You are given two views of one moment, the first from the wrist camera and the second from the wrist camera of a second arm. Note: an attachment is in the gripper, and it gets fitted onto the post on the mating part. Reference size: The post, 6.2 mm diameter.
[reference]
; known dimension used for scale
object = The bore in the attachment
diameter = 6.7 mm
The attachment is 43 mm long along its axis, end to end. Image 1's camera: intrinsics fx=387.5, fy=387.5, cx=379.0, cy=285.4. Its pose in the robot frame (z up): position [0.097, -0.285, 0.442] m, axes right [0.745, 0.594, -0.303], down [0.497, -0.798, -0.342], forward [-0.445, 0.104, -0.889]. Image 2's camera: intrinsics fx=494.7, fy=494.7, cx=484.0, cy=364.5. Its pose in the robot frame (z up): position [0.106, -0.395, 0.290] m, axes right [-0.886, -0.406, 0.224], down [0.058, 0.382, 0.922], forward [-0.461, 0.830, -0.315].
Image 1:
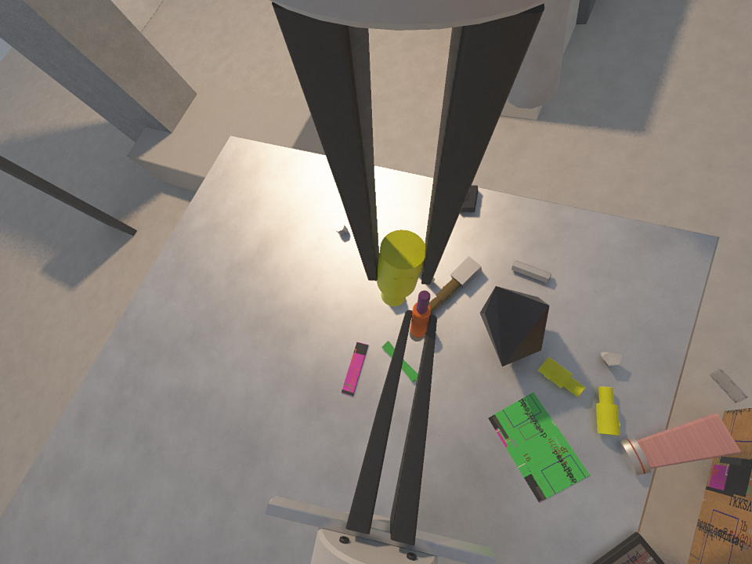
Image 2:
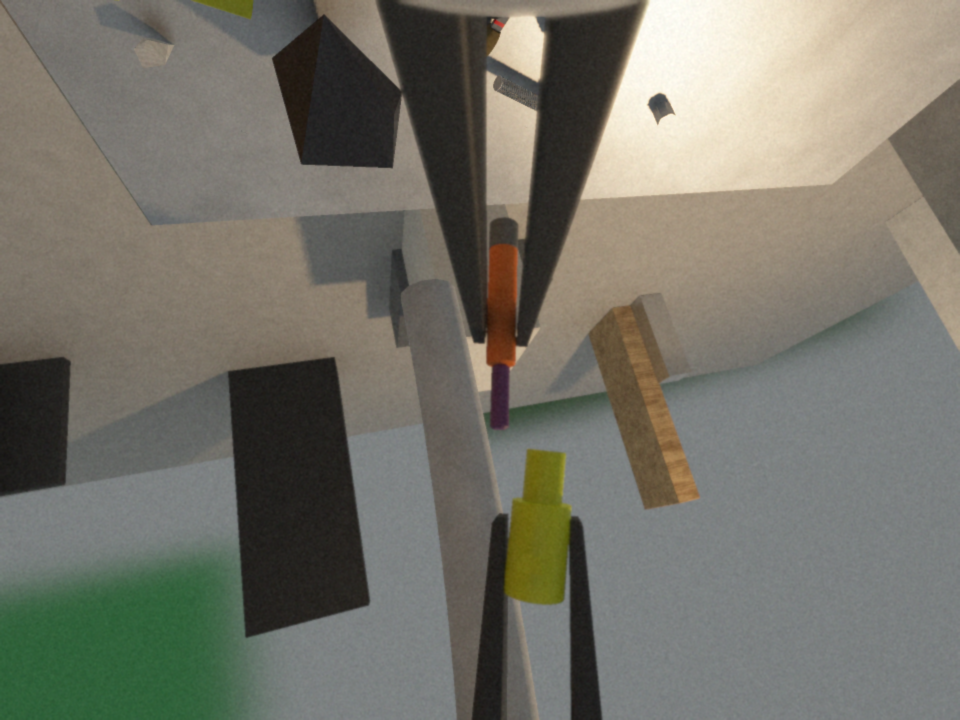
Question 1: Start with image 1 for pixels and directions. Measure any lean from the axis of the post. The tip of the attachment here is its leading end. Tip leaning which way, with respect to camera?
Toward the camera.
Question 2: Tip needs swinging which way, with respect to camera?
Away from the camera.
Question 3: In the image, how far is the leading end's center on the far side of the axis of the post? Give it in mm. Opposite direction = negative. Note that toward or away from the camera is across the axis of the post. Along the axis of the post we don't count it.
-4.0
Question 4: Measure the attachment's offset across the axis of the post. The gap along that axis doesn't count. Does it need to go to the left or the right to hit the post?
right
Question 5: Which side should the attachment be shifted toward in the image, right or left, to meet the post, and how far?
Right, 15.3 mm
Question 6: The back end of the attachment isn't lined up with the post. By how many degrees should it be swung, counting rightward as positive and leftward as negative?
-5°
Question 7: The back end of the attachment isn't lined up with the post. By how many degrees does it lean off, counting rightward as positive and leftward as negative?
+5°
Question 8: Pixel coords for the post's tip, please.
(424, 295)
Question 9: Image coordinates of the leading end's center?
(393, 295)
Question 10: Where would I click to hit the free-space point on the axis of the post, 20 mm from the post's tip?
(427, 279)
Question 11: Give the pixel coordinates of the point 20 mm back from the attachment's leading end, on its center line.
(397, 276)
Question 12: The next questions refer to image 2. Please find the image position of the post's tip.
(499, 429)
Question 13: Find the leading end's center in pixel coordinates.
(546, 450)
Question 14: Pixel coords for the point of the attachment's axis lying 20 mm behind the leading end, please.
(540, 516)
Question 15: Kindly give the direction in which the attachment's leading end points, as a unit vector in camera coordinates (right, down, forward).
[0.11, -0.98, 0.15]
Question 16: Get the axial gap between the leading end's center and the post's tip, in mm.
6.9 mm
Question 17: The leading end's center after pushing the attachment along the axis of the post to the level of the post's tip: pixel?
(546, 428)
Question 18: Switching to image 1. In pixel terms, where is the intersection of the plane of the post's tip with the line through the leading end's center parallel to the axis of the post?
(393, 300)
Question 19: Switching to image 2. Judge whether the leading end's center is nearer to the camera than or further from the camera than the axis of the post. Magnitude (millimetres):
Nearer, 4.8 mm
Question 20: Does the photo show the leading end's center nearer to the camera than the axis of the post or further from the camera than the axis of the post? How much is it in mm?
Nearer, 4.8 mm
